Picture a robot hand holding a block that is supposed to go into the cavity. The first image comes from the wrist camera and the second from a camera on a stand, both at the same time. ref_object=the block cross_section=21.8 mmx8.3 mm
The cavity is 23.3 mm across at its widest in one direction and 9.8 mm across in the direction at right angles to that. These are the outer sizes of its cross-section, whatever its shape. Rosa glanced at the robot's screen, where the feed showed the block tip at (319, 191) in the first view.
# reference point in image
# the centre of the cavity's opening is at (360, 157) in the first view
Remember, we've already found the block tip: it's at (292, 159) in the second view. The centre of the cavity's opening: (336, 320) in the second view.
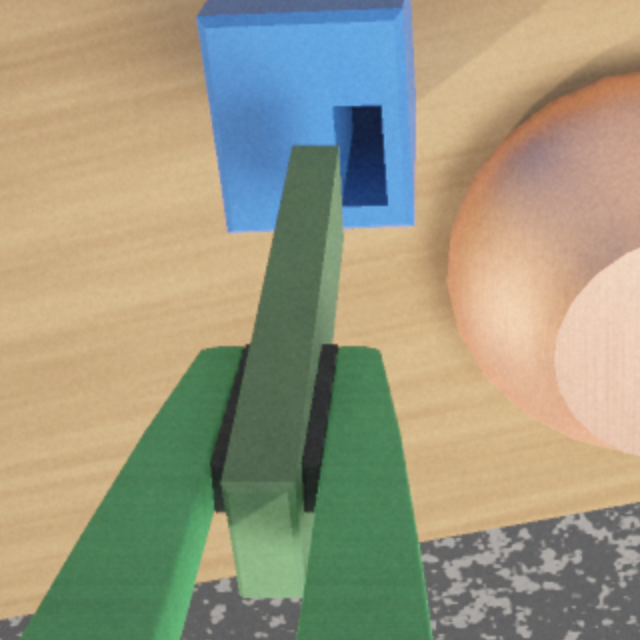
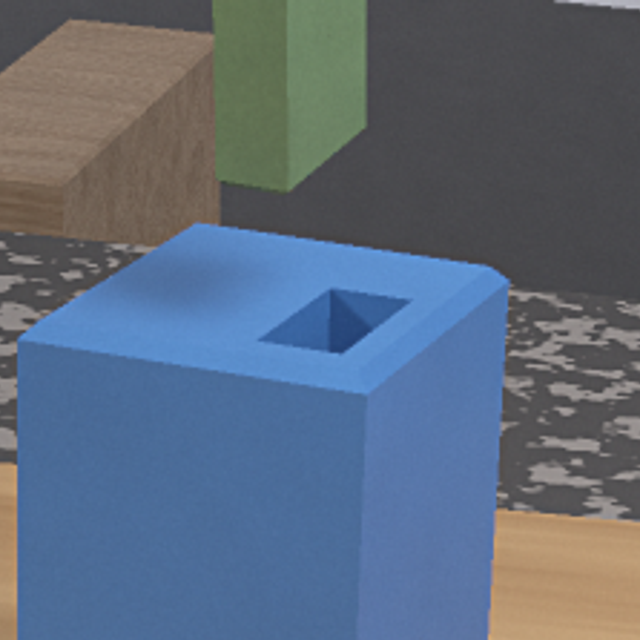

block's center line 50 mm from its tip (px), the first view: (283, 425)
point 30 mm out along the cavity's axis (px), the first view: (349, 245)
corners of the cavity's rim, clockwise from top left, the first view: (332, 106), (381, 104), (388, 205), (341, 207)
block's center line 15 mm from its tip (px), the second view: (291, 23)
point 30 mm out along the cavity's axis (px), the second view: (346, 43)
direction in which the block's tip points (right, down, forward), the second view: [-0.04, 0.83, 0.55]
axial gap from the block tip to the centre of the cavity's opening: 16.2 mm
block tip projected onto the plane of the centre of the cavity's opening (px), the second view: (287, 306)
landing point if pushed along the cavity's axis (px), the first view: (327, 148)

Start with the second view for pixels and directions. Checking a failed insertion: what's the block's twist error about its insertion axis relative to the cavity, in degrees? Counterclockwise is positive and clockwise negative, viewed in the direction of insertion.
-2°

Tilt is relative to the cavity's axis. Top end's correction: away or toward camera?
away

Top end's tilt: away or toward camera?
toward

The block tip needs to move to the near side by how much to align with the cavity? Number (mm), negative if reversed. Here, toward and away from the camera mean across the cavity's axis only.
4.4

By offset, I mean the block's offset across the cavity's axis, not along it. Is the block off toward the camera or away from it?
away

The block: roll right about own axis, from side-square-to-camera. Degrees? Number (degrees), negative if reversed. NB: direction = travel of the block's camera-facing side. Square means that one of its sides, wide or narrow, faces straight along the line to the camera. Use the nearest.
-23

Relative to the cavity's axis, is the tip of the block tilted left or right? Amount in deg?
right, 2°

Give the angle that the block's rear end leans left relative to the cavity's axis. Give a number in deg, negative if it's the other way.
2
